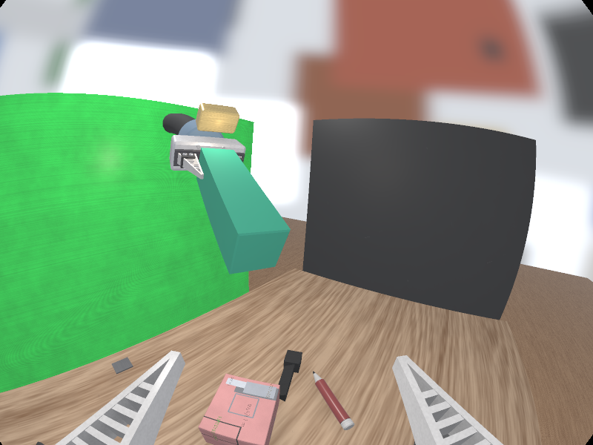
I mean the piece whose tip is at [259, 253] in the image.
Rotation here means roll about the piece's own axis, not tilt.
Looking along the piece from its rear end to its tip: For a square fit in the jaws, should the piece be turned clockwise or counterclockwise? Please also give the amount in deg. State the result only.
0°
